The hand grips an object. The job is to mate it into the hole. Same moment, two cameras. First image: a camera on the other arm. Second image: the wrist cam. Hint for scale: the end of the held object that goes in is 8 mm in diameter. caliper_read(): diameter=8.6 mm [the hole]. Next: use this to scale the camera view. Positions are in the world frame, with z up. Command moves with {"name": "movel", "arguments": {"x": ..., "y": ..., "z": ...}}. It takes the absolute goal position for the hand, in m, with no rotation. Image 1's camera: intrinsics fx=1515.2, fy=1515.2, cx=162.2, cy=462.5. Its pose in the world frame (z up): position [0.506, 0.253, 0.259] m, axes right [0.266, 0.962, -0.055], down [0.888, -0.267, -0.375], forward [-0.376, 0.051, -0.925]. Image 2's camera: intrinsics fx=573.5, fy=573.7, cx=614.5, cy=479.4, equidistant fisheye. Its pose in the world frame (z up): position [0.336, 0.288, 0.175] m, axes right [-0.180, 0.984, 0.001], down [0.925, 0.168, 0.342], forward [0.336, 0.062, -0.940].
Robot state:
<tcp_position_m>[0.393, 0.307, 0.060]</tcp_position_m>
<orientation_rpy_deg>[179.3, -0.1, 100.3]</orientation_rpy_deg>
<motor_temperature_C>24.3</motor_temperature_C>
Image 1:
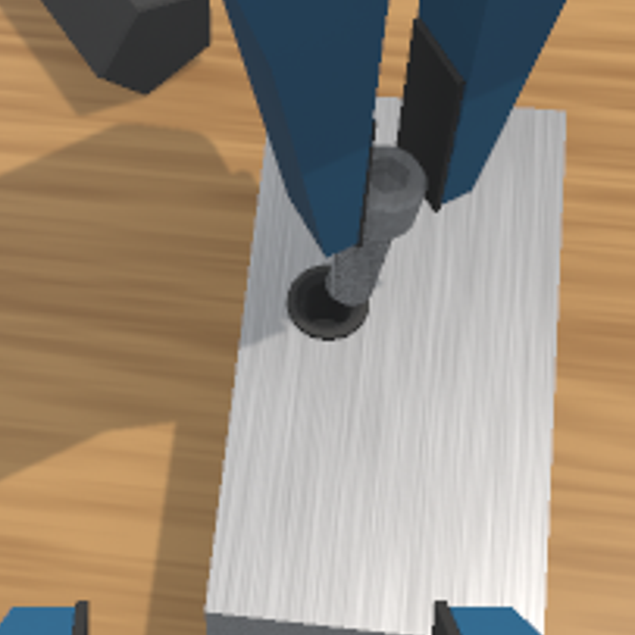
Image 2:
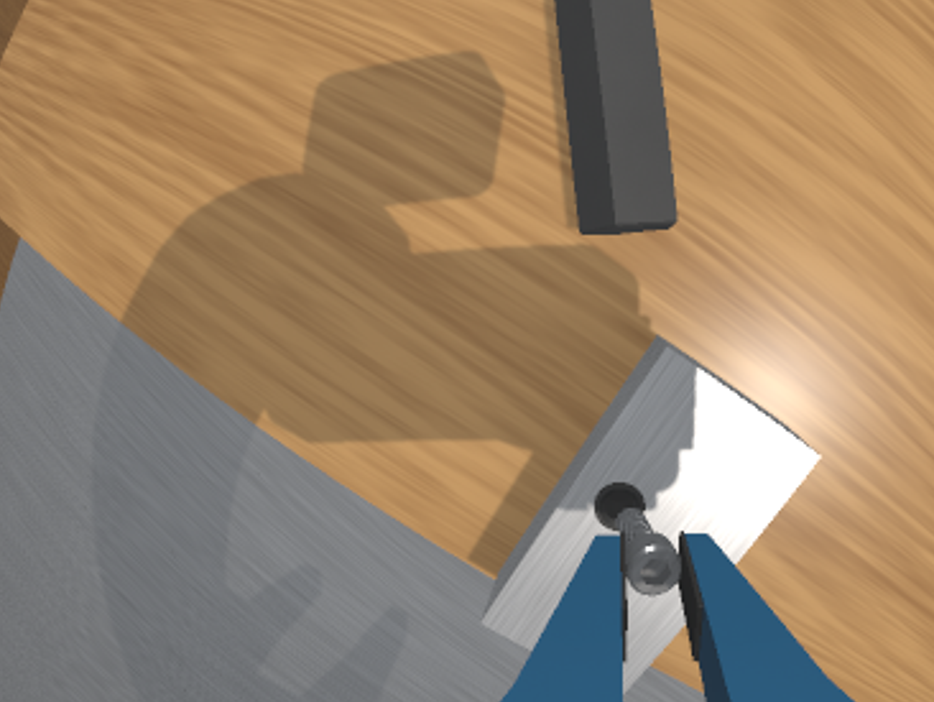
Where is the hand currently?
[0.393, 0.307, 0.060]
